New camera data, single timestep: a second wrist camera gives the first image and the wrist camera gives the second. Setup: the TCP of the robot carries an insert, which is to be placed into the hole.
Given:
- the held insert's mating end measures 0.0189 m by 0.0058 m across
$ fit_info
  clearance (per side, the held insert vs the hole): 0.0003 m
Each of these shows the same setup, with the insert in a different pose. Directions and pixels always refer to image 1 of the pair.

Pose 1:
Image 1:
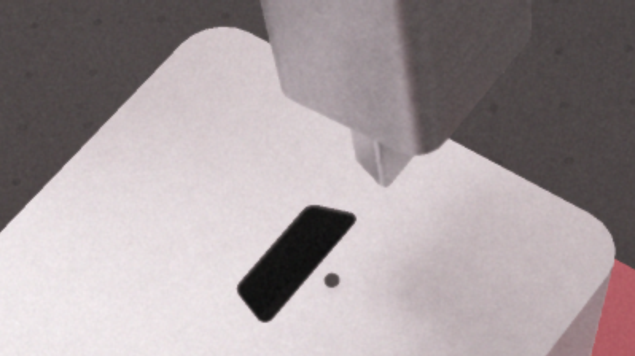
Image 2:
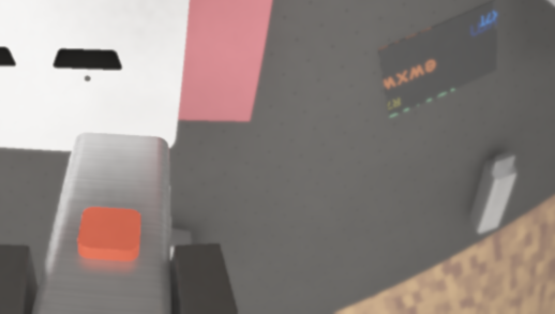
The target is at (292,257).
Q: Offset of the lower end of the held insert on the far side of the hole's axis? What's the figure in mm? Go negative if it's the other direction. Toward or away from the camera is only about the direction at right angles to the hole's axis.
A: +2

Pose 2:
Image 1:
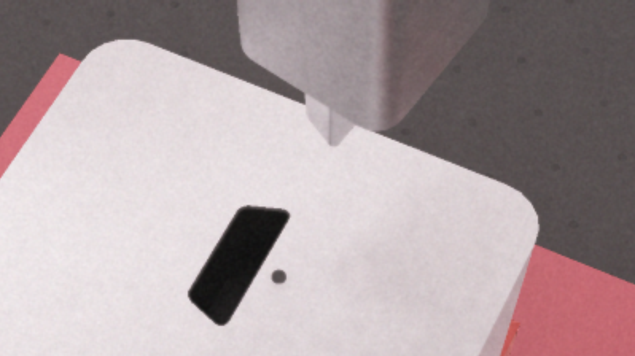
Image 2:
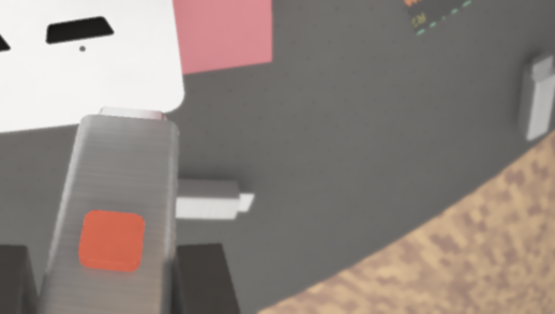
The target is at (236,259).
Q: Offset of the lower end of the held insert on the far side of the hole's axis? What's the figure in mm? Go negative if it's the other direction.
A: +8

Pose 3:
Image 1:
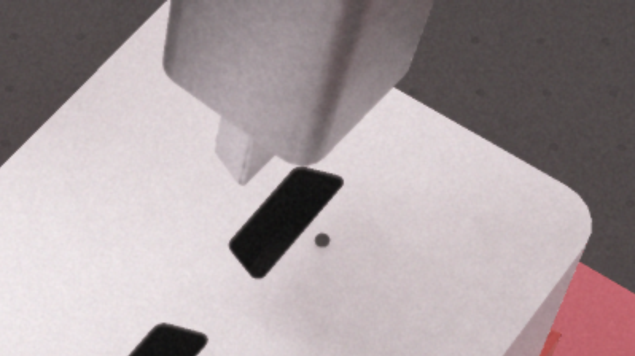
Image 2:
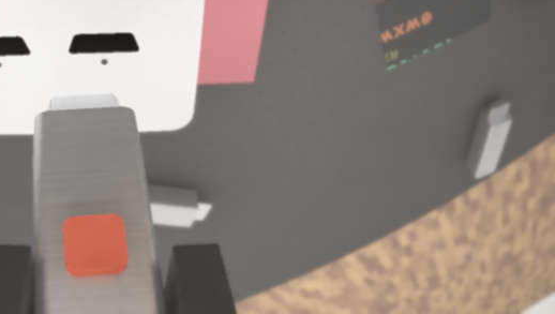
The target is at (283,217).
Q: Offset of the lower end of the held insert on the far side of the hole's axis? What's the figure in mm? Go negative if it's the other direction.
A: -5

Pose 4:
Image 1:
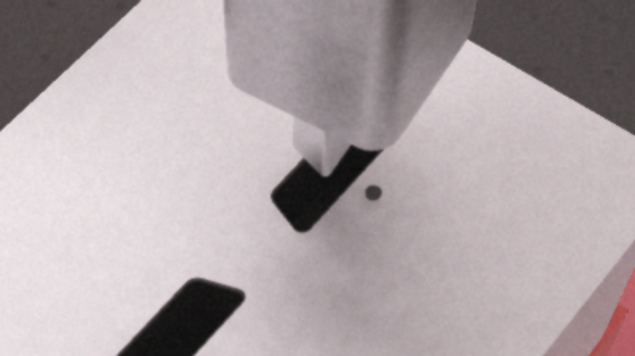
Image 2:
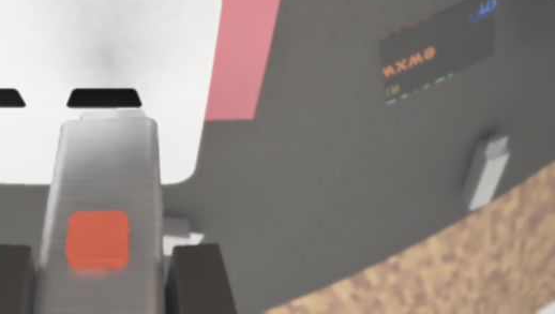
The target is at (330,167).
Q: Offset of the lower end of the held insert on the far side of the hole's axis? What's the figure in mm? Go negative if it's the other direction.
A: +2
